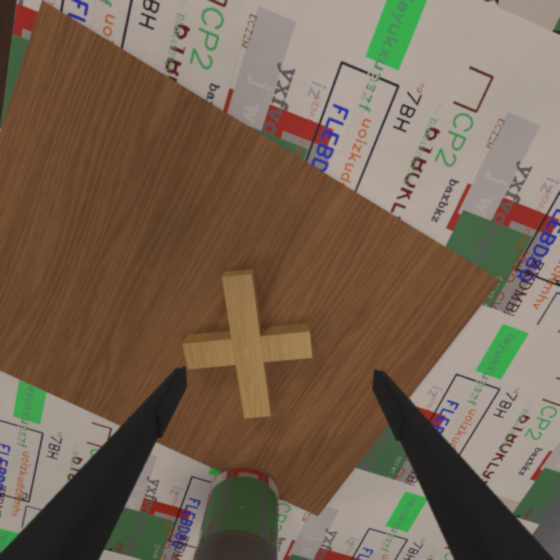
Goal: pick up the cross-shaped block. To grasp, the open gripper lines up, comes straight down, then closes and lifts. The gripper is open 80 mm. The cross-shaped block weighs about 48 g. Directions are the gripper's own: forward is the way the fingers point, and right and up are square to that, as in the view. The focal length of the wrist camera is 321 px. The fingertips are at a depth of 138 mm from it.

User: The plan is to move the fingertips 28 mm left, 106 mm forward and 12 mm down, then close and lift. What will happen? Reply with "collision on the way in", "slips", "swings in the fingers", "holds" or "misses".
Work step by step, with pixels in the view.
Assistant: Open fingertips: (190, 314) and (295, 315)
Their height above the table: 22 mm
Way in: clear.
Between the pads: nothing. They close 4 mm short of it.
Answer: misses
